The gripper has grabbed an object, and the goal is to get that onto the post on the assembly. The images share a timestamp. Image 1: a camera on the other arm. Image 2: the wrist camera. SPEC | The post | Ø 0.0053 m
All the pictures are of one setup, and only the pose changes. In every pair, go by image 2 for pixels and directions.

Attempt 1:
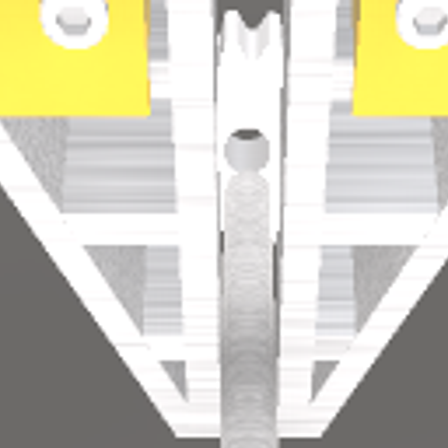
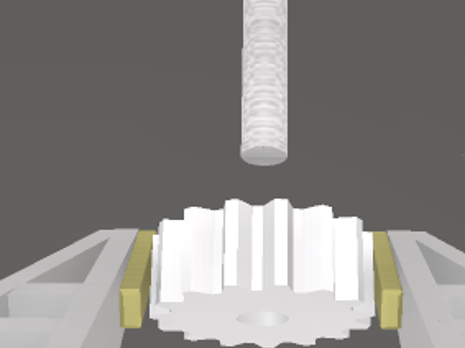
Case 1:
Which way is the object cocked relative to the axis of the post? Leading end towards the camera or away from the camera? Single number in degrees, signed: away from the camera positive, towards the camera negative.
0.0
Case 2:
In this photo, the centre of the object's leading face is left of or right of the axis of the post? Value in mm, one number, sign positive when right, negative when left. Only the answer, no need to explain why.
0.0
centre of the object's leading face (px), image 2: (263, 239)
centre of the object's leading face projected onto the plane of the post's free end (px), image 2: (264, 156)

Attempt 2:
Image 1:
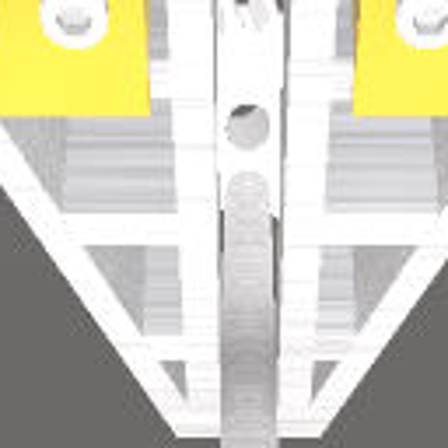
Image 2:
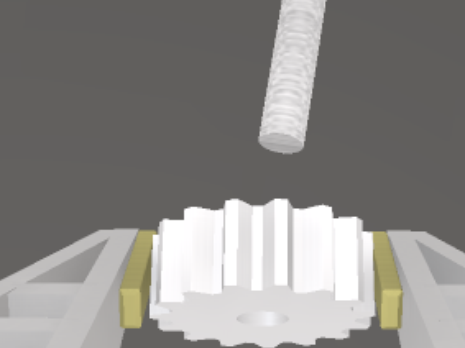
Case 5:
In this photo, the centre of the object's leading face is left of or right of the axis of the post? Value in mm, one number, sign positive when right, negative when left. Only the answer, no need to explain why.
-0.2
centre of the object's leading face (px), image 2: (263, 239)
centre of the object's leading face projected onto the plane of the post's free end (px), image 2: (280, 137)

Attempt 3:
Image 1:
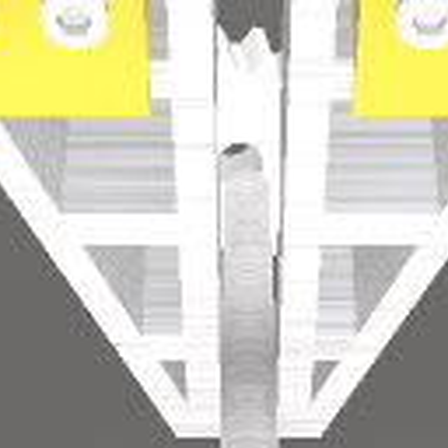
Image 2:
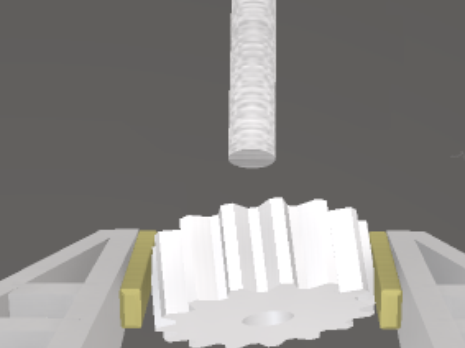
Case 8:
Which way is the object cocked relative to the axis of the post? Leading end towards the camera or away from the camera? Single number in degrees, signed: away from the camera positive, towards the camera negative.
-0.3
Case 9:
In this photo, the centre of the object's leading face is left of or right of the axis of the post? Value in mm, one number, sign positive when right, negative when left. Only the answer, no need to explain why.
0.9
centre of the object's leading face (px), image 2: (258, 239)
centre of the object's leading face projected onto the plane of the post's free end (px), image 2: (259, 163)

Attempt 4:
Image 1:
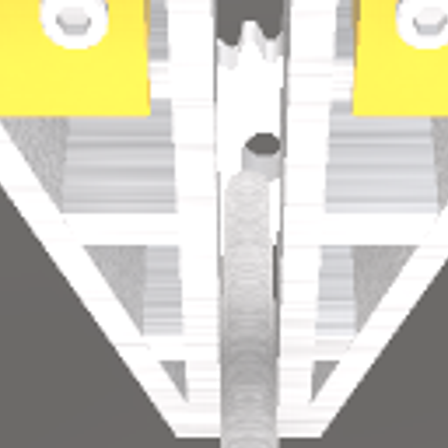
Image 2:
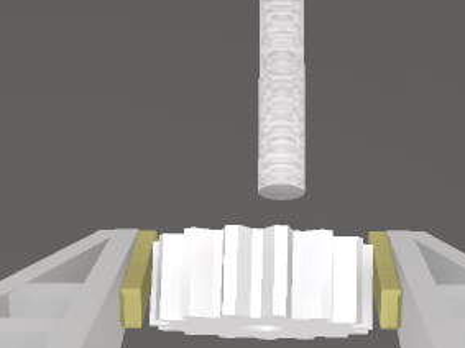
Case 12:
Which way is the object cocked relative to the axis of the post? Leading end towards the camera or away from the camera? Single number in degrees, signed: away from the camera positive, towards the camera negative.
-6.6
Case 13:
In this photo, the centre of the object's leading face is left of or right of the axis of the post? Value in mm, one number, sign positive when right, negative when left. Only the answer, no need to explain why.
-1.9
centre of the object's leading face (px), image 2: (263, 246)
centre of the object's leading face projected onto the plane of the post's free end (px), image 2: (264, 189)

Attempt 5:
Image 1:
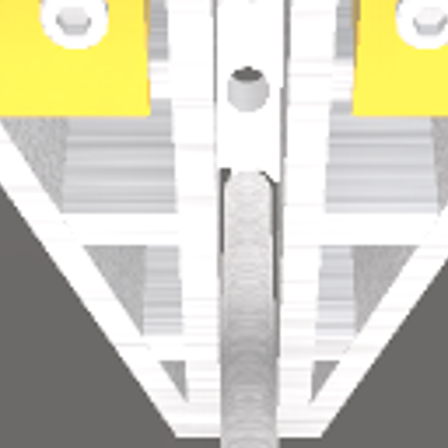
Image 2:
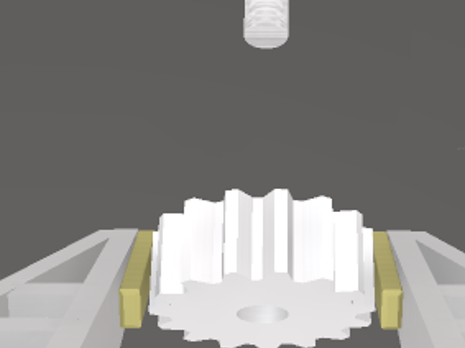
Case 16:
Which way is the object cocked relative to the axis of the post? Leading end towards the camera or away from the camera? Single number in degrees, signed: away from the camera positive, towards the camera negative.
0.0
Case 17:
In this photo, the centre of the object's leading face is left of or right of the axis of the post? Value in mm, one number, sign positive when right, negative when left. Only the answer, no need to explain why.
-0.1
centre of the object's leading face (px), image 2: (263, 237)
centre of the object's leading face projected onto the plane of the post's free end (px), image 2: (265, 36)

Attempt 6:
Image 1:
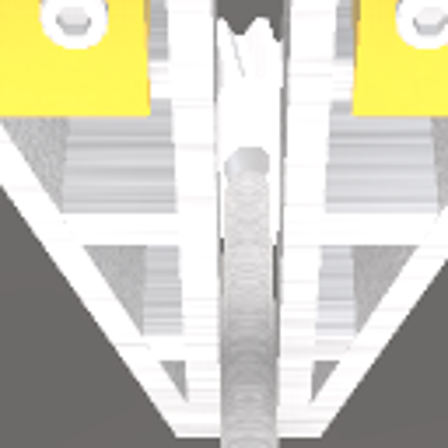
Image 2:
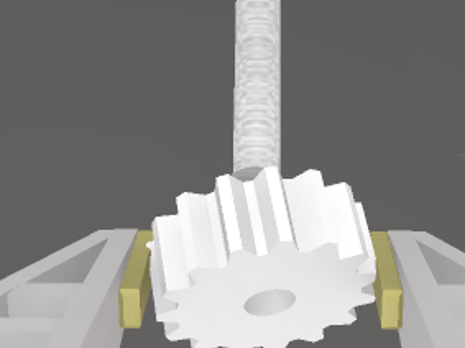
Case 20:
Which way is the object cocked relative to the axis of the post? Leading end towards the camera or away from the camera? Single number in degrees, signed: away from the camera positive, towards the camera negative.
12.8
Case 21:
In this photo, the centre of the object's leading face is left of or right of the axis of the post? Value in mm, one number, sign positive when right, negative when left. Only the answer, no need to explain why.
0.0
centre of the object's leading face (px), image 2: (255, 232)
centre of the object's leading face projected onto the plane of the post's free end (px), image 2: (256, 176)
